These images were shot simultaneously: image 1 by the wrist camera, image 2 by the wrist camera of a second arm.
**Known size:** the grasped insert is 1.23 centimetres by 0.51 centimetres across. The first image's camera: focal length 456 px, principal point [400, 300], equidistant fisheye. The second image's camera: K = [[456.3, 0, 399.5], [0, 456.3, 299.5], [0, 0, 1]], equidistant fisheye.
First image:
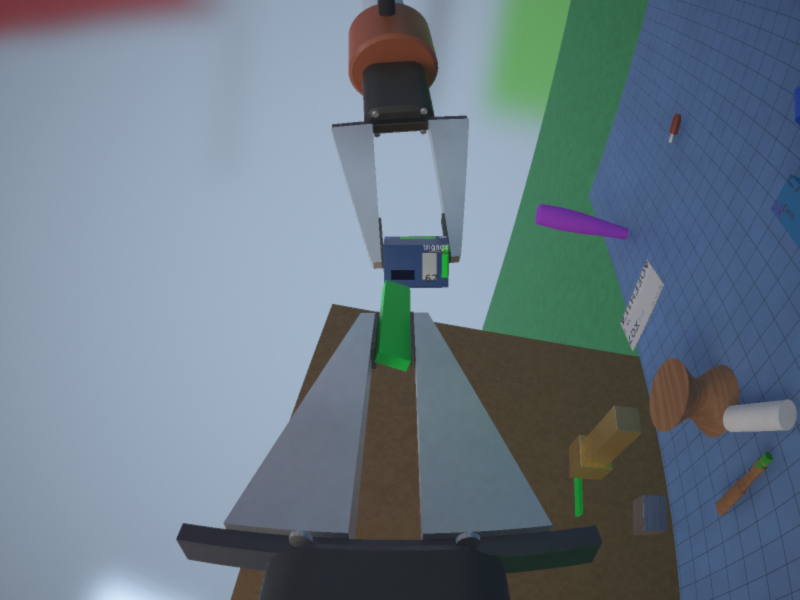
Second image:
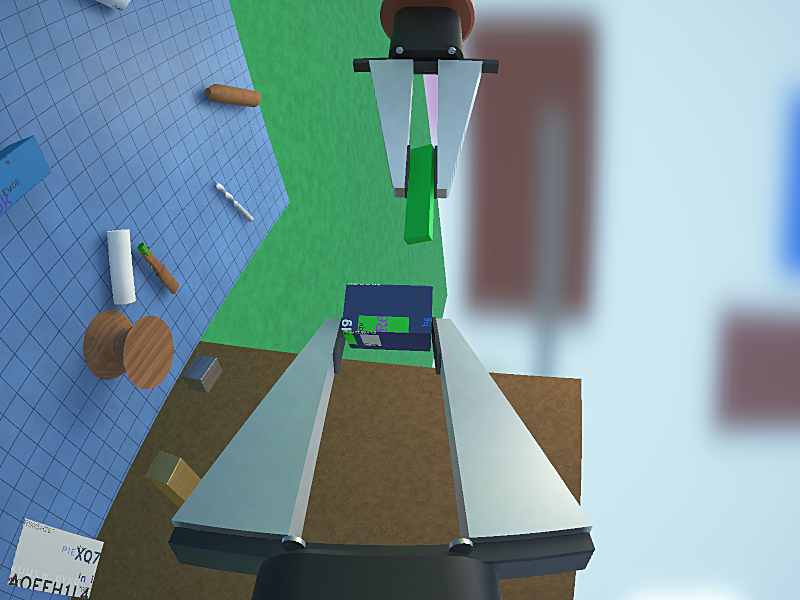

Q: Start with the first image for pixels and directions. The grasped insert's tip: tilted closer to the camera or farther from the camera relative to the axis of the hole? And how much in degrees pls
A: 6° closer
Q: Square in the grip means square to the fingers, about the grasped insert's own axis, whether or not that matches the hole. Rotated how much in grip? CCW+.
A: -20°
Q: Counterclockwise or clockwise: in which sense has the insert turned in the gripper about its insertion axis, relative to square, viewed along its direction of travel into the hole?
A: Clockwise
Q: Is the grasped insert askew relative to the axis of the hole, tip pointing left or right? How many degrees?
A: 0°
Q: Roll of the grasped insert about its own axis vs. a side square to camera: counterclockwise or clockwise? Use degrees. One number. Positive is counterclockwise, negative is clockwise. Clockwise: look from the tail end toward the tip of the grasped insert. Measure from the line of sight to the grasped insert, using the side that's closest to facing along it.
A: -17
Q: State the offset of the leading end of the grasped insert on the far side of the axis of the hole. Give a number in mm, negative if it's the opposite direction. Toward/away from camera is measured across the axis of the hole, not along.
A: -3.0
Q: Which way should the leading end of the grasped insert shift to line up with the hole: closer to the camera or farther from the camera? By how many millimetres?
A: 3.0 mm farther
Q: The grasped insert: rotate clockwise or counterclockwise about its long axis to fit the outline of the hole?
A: counterclockwise
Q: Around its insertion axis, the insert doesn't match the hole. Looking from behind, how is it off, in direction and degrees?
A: Clockwise by 20°
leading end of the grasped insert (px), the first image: [396, 287]
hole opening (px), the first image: [402, 274]
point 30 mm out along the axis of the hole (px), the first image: [402, 294]
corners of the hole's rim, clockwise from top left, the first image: [390, 270], [414, 269], [414, 279], [391, 279]
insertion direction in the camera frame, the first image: [0.01, -0.37, 0.93]
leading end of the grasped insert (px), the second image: [418, 240]
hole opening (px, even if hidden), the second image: [408, 300]
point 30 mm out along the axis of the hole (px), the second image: [411, 241]
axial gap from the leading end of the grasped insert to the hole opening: 28.8 mm
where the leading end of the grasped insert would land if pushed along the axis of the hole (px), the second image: [415, 297]
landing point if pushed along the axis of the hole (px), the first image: [397, 269]
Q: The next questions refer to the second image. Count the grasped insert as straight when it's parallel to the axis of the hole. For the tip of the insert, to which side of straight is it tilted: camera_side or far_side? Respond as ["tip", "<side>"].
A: ["tip", "camera_side"]
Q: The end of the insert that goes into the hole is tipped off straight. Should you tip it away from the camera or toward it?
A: away
